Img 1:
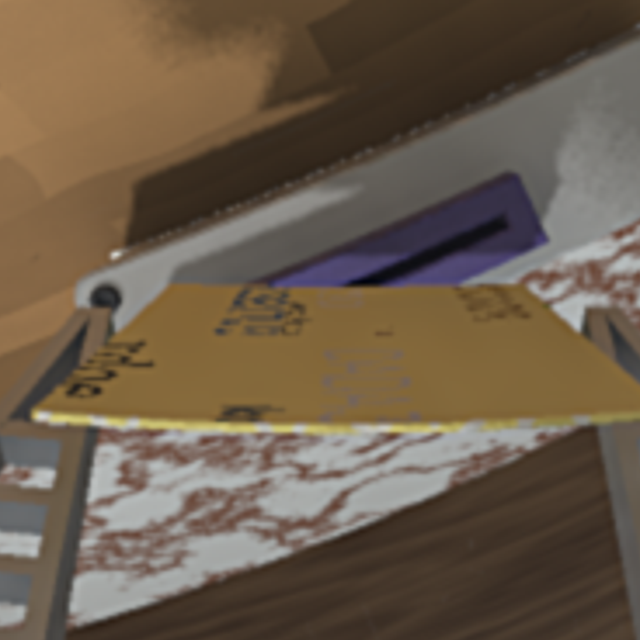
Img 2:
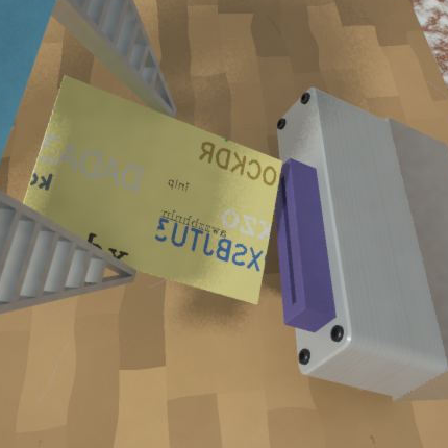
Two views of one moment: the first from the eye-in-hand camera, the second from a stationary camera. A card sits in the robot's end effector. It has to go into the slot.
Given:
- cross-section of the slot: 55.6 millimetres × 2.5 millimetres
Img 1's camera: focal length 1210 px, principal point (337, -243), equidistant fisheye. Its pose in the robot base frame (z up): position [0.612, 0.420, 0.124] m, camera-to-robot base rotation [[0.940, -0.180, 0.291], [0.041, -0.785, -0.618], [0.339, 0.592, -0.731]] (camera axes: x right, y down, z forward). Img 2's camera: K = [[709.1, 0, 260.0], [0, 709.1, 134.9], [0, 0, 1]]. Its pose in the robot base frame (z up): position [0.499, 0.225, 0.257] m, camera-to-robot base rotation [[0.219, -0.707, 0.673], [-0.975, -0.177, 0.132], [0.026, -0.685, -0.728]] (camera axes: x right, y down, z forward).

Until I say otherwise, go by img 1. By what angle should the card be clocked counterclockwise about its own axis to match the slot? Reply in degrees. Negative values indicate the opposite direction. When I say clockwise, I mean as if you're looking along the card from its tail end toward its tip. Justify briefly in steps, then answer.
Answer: Across its tip, its midline runs from (179, 286) to (514, 285)
Matched to the slot, that would run from (193, 350) to (500, 222)
So it's rolled about 24° clockwise
So: 24
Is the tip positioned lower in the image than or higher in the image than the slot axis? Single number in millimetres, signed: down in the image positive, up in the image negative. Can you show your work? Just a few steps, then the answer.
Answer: Tip at (346, 289), slot at (345, 292)
Gap along the axis ≈ 6.3 mm
Pushed straight in, it lands at (346, 283)
Its miss has a component of 8.6 px up in the image
Scale that way ≈ 6.07 px/mm
Offset = 8.6 / 6.07 = 1.4 mm
So: -1.4
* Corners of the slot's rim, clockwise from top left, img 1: (181, 349), (503, 214), (509, 228), (187, 363)
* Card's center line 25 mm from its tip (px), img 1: (347, 315)
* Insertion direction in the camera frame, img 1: [0.00, 0.29, 0.96]
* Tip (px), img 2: (270, 230)
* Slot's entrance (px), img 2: (286, 234)
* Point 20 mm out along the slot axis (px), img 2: (239, 218)
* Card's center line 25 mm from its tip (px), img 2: (210, 209)
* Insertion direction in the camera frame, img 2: [0.84, 0.34, 0.43]
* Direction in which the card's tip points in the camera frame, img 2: [0.84, 0.34, 0.43]
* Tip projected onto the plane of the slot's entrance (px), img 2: (284, 235)
